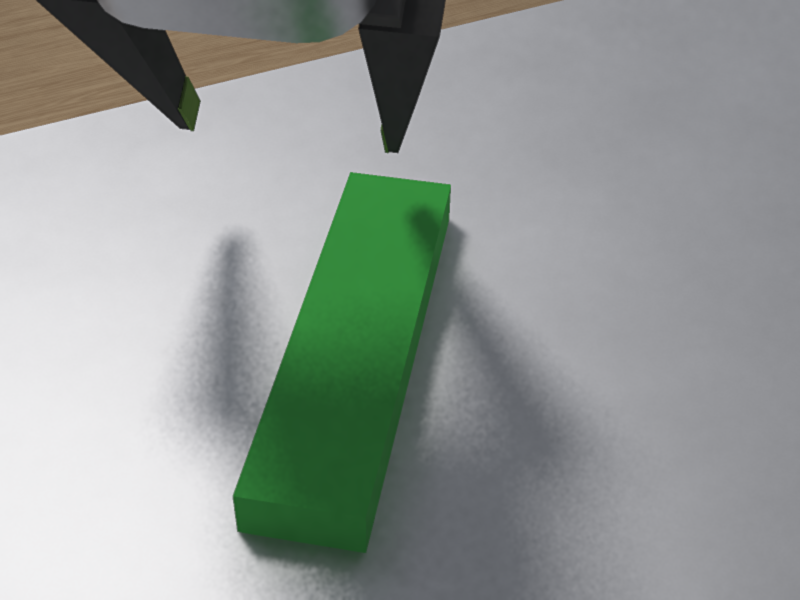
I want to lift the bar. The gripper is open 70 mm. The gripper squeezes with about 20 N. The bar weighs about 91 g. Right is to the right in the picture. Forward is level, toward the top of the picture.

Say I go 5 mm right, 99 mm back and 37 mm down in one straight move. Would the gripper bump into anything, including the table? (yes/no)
yes
